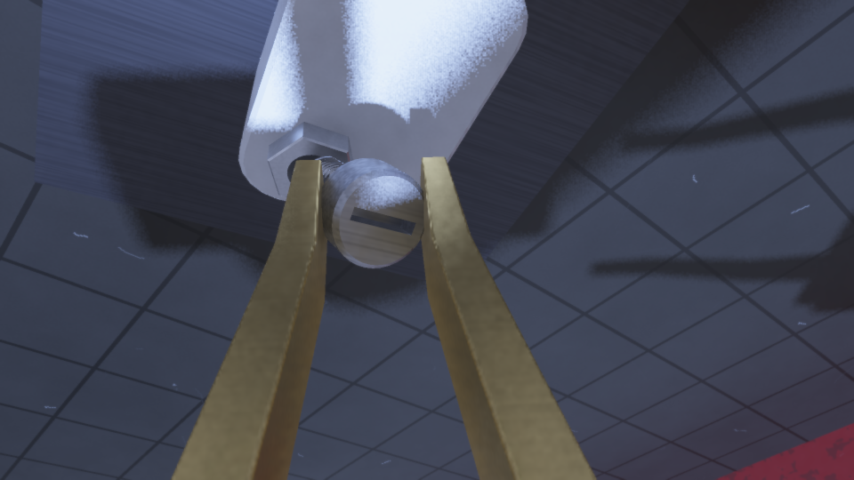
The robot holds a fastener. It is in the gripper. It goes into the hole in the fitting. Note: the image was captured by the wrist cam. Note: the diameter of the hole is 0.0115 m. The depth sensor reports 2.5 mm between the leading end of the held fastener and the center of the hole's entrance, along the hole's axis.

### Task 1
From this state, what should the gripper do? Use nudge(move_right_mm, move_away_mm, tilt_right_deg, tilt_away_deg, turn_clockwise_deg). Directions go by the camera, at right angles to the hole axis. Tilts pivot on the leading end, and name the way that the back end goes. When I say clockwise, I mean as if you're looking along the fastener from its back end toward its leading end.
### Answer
nudge(-2.8, 1.8, -19, 26, 0)
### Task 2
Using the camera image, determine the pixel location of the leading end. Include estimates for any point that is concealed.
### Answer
(324, 176)
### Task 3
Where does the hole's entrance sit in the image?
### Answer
(312, 174)
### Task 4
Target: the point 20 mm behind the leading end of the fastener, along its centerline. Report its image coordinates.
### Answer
(357, 201)
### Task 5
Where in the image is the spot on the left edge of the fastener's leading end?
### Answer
(304, 176)
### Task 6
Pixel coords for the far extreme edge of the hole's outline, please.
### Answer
(311, 193)
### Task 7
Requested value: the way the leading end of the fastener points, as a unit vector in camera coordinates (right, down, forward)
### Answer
[-0.46, -0.33, 0.82]
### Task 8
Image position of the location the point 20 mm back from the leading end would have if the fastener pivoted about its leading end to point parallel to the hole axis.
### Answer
(321, 239)
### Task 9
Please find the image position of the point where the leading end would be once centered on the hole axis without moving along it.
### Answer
(311, 181)
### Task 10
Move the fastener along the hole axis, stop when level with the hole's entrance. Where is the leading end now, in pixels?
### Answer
(325, 169)
